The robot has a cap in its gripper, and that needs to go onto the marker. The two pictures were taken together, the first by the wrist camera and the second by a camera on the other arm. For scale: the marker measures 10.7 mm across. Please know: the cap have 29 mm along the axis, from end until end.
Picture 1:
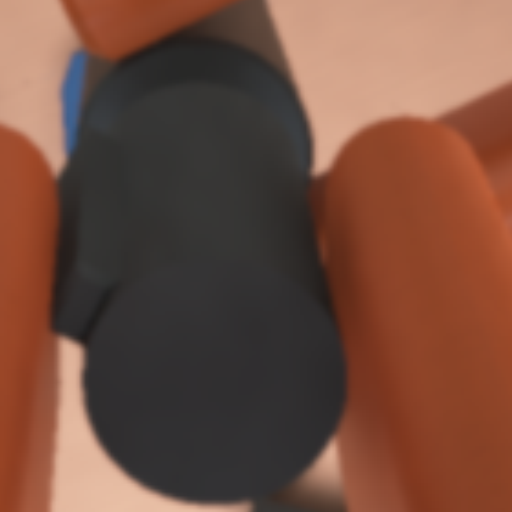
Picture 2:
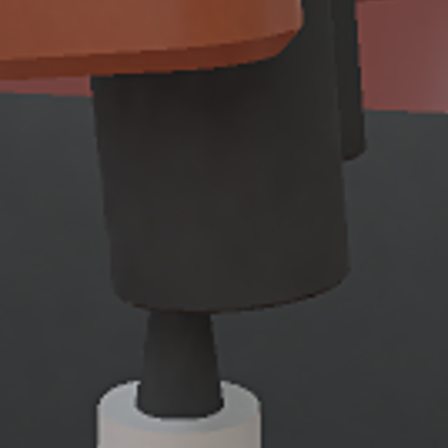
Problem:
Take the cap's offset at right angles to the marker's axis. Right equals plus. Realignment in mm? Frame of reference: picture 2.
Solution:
-3.0 mm

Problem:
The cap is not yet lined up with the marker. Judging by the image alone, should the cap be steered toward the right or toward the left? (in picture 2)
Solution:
Toward the left

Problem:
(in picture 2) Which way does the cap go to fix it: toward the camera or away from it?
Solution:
Away from the camera, 1.0 mm.

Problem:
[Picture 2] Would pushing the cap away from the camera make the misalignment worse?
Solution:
No

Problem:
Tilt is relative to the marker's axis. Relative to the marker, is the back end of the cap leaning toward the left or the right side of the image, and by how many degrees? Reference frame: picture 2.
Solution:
Toward the left side, 5.3 degrees

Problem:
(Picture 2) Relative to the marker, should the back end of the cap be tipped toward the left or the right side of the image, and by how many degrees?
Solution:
Toward the right side, 5.3 degrees

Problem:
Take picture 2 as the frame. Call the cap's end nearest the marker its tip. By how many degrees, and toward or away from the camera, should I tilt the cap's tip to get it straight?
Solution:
2.2 degrees, away from the camera.

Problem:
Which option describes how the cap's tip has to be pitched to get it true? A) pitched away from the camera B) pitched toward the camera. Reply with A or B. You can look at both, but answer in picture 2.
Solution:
A

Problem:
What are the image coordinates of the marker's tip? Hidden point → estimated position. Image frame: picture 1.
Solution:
(201, 225)

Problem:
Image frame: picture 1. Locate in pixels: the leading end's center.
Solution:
(196, 181)

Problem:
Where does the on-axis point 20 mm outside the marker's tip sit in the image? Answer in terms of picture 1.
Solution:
(212, 327)

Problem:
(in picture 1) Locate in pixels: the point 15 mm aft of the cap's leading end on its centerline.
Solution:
(205, 274)

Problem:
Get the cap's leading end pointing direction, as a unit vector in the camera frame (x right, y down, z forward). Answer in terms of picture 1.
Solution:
[-0.01, -0.18, 0.98]

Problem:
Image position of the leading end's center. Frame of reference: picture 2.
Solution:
(231, 281)

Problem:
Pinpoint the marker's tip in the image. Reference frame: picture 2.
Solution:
(179, 289)

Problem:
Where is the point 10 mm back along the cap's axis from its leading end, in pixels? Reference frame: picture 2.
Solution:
(215, 112)

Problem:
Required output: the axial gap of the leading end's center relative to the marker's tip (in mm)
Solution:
0.8

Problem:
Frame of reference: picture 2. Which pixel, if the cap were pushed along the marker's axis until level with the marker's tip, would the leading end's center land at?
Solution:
(231, 294)

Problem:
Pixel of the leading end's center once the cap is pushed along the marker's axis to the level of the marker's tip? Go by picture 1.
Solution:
(196, 178)
